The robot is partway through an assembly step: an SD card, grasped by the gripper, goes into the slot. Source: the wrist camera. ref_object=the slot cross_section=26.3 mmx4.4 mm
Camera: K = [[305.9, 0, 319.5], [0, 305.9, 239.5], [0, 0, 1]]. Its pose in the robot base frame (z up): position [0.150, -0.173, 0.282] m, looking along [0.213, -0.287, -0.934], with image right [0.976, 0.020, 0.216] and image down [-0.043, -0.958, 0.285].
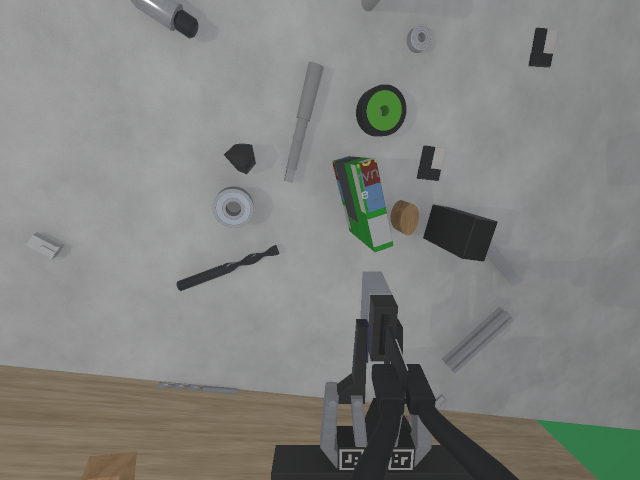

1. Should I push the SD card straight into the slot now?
Yes. It's lined up and straight, so push it straight in.
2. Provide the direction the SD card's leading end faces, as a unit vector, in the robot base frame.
[0.22, 0.02, -0.98]
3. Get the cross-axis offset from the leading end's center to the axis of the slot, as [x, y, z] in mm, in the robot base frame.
[0.0, 0.0, 0.0]
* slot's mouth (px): [384, 335]
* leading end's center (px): [387, 344]
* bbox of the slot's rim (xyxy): [378, 314, 390, 355]
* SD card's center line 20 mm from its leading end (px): [396, 372]
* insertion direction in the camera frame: [0.00, -0.31, 0.95]
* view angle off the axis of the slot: 37°
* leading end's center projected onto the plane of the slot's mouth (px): [384, 335]
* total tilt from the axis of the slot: 0°
